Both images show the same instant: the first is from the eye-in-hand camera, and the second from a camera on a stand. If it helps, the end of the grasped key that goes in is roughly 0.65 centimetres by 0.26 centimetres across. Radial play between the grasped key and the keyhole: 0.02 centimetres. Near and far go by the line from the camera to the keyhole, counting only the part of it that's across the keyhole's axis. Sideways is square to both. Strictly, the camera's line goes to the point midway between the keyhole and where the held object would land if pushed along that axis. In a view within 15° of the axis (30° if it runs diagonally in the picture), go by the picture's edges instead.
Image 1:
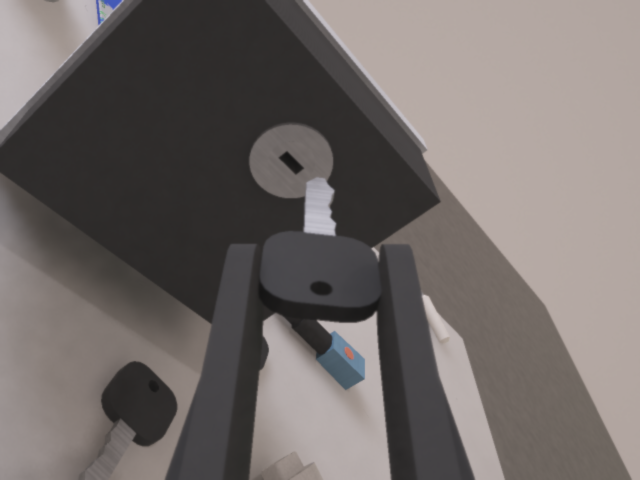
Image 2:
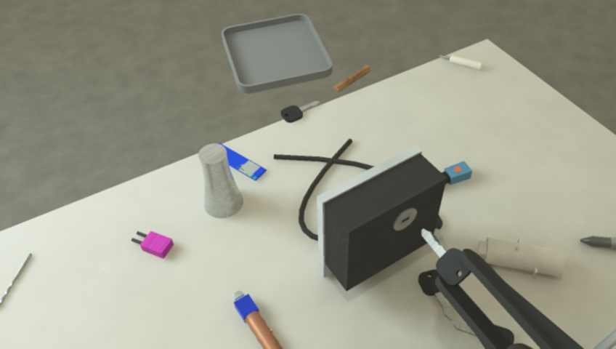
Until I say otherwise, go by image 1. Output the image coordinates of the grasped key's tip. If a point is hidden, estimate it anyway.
(319, 182)

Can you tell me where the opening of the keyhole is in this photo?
(291, 162)

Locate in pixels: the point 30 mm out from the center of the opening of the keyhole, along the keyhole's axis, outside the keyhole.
(292, 229)

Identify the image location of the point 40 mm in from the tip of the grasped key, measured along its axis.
(319, 289)

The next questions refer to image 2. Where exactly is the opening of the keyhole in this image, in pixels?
(405, 219)

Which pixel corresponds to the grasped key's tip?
(423, 229)

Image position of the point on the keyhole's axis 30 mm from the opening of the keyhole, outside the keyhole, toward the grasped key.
(431, 247)

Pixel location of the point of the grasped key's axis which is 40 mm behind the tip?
(458, 271)

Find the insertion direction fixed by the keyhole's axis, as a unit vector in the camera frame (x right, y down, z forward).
[-0.54, -0.62, 0.57]

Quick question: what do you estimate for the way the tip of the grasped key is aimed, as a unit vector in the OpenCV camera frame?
[-0.47, -0.65, 0.59]

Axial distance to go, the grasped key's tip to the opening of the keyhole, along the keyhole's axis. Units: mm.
18.6 mm

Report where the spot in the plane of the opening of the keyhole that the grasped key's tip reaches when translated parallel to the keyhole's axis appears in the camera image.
(406, 212)

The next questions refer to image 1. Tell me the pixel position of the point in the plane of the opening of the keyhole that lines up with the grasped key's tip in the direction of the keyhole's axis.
(316, 145)

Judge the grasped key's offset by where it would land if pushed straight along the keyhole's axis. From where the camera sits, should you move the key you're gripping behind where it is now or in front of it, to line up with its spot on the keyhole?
Behind

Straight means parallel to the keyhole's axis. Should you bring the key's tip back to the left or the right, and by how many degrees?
The left, 2.7°

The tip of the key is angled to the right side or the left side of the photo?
It is angled to the right side.

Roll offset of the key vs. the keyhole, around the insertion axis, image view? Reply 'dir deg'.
ccw 42.1

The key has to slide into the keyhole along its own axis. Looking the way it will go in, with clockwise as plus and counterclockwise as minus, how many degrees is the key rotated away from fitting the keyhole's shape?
-42.1°

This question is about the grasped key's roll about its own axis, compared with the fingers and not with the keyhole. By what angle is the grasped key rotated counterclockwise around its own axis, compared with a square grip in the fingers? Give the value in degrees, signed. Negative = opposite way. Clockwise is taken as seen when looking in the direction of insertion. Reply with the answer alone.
-7.7

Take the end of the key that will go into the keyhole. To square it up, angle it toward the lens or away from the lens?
Toward the lens

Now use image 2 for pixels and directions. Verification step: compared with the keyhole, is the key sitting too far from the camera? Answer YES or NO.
NO

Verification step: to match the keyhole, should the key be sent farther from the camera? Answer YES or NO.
YES
